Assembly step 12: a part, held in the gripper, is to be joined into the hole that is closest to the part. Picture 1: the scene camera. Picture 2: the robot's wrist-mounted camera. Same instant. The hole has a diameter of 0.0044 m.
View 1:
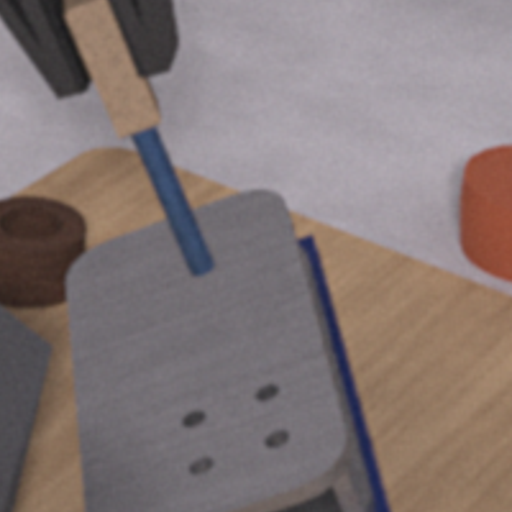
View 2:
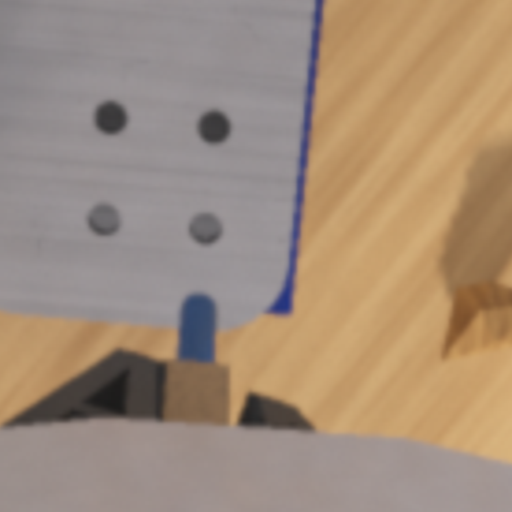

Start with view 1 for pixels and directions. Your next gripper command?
It's lined up and straight, so push it straight in.

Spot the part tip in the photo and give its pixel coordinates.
(202, 268)

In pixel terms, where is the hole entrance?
(277, 439)

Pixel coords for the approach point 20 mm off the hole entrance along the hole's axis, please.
(237, 348)

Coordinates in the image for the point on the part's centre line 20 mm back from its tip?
(158, 165)

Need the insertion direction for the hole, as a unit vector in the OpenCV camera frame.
[0.33, 0.77, 0.55]

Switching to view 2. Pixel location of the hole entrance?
(205, 228)

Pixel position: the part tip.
(198, 310)

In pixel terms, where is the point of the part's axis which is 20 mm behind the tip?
(195, 366)

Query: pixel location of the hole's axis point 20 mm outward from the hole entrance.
(202, 270)

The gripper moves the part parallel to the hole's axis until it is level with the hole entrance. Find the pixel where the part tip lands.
(205, 228)

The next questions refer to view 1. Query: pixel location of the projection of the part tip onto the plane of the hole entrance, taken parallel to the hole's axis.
(276, 438)
